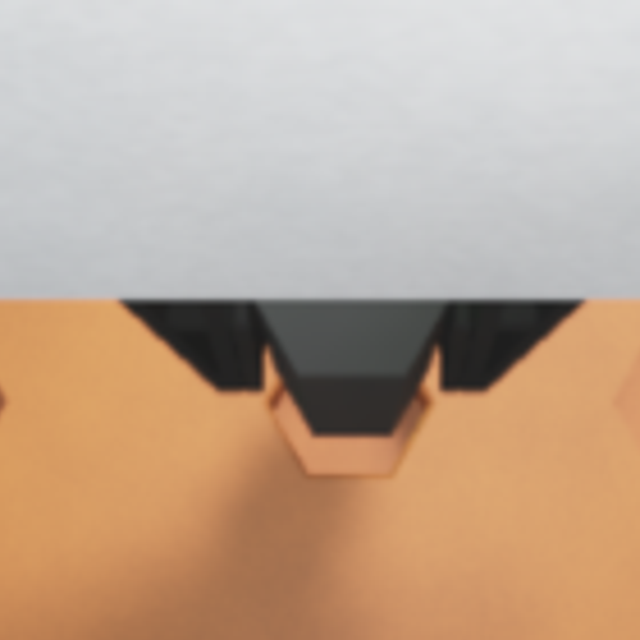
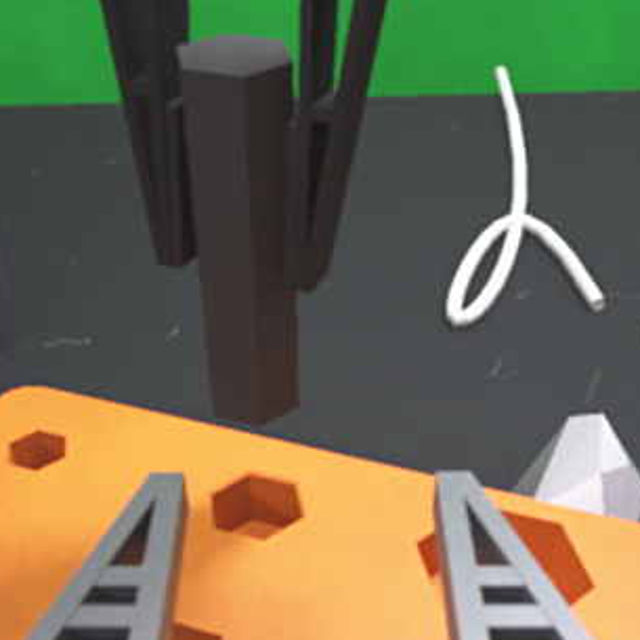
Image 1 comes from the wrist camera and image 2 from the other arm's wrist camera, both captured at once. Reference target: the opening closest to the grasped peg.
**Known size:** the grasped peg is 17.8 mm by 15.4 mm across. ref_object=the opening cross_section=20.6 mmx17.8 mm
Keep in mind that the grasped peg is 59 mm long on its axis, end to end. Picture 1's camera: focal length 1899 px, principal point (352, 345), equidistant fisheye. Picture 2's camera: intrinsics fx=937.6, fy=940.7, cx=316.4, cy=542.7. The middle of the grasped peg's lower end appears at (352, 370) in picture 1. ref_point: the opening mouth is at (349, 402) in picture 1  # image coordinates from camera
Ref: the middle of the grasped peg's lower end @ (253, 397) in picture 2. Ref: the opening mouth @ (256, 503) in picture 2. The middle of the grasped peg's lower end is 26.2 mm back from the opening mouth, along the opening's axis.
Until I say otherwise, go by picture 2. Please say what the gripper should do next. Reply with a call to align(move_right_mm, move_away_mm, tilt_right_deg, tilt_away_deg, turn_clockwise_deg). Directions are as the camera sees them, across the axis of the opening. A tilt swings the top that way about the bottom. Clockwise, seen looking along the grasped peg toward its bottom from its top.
align(-0.7, -0.6, 0, 0, 0)
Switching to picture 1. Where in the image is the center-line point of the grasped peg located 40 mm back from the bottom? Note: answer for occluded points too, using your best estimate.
(352, 316)
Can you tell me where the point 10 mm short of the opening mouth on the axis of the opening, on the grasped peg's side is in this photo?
(349, 393)
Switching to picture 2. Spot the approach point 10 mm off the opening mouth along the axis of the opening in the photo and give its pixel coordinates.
(253, 466)
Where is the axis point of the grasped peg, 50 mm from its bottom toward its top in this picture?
(238, 120)
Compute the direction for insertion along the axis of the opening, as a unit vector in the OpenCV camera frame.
[0.00, 0.70, 0.71]
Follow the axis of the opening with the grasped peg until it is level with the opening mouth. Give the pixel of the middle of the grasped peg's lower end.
(259, 501)
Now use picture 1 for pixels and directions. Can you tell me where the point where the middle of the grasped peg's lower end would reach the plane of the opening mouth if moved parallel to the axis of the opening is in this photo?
(352, 396)
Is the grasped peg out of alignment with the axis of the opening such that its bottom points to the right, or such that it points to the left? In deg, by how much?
0°
